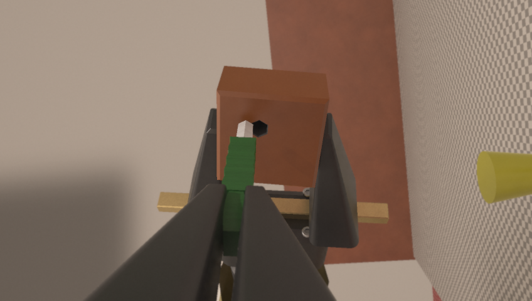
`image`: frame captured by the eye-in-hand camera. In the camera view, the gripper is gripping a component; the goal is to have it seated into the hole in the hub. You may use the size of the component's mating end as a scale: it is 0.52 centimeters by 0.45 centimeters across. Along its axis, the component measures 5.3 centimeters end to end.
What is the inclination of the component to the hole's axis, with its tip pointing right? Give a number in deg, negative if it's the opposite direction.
-1
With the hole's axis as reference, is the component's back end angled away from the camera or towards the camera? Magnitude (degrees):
towards, 6 degrees
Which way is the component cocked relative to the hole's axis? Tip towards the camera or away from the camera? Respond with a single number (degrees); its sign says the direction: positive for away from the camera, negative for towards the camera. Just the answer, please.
6
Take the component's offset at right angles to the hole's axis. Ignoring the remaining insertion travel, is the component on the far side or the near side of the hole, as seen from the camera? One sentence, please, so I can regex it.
It is on the near side.
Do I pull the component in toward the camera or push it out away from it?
Push it out away from the camera, 1 mm.
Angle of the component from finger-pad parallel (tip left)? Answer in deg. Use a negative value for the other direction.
0
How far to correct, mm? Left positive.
-4 mm
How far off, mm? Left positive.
4 mm
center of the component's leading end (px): [245, 127]
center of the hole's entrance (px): [258, 128]
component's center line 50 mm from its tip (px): [232, 235]
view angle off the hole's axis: 32 degrees
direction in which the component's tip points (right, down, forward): [0.02, -0.50, 0.87]
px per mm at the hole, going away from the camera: 2.7
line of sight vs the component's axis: 27 degrees
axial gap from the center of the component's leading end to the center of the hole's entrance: 0.002 m
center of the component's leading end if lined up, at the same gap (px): [258, 133]
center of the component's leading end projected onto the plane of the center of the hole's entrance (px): [246, 123]
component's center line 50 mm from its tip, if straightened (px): [225, 251]
